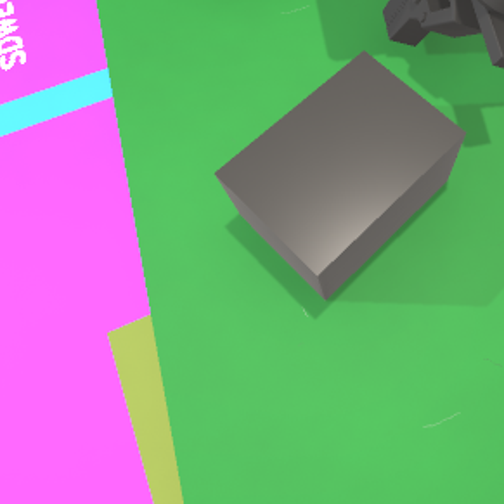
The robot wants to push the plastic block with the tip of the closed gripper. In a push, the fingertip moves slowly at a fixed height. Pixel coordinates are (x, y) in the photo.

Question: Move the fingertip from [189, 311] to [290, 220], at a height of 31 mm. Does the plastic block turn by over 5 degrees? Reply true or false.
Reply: false
